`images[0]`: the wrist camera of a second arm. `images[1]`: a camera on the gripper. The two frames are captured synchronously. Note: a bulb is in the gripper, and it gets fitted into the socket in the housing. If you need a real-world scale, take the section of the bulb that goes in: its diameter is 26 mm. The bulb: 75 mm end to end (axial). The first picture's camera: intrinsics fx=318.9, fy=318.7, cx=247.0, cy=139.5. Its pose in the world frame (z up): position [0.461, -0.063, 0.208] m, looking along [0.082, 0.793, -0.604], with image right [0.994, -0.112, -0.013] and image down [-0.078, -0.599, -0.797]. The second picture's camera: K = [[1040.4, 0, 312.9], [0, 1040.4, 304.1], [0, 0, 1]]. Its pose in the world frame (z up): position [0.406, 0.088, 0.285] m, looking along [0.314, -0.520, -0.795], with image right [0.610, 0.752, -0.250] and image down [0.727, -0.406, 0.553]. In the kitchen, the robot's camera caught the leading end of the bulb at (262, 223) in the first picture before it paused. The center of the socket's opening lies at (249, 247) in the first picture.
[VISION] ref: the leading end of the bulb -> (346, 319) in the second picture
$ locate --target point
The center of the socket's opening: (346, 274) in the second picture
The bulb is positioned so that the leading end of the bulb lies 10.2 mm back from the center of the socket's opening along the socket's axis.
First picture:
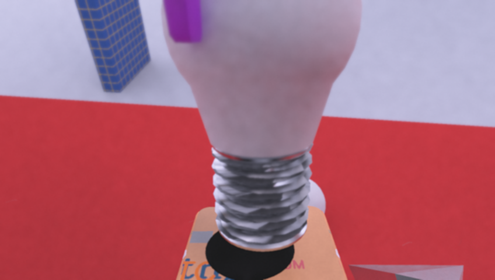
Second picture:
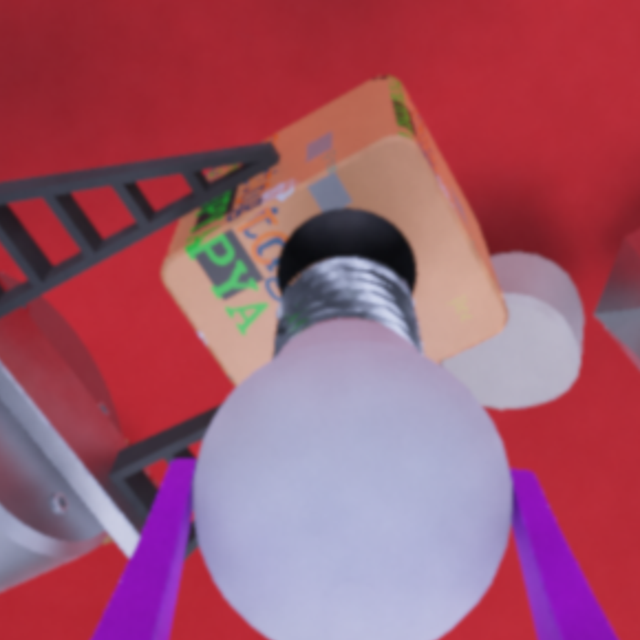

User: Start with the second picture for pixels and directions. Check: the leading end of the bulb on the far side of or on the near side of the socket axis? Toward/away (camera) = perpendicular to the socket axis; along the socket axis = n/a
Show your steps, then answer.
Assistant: The second picture: leading end at (346, 319), socket at (346, 274)
The first picture: leading end at (262, 223), socket at (249, 247)
Let g be the gap along the axis, d the offset away from the second picture's camera, and s the offset to the right in the second picture
s ≈ -0.2 mm
In the second picture it looks 8.1 mm out along the axis: 0.4 g + 0.92 d = 8.1
In the first picture it looks 6.4 mm out along the axis: 0.77 g - 0.32 d + 0.55 s = 6.4
Solving: g = 10.3 mm, d = 4.3 mm
Answer: Far side
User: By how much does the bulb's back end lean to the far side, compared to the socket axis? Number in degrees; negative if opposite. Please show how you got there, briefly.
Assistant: If it were straight, the bulb would be seen about 26° from end-on
It's seen about 26° from end-on
Its back end leans 26 - 26 = 0°
Answer: 0
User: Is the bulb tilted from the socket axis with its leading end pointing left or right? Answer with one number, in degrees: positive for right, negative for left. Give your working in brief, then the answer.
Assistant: Leading end at (346, 319)
50 mm back along its center line: (351, 480)
If it were straight, that would be at (351, 478)
The difference has a component of 0.3 px left
At about 7.27 px/mm, that's 0.3 / 7.27 = 0.0 mm
Its back end leans asin(0.0 / 50) = 0° that way
Answer: 0
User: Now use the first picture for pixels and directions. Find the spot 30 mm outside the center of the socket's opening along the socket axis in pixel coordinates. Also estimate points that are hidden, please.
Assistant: (246, 155)
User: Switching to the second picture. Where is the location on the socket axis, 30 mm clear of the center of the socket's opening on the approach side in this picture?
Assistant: (349, 348)
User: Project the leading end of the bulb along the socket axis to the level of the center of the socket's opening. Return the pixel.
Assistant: (346, 295)
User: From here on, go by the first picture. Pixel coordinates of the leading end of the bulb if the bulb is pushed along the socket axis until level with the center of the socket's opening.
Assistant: (262, 252)
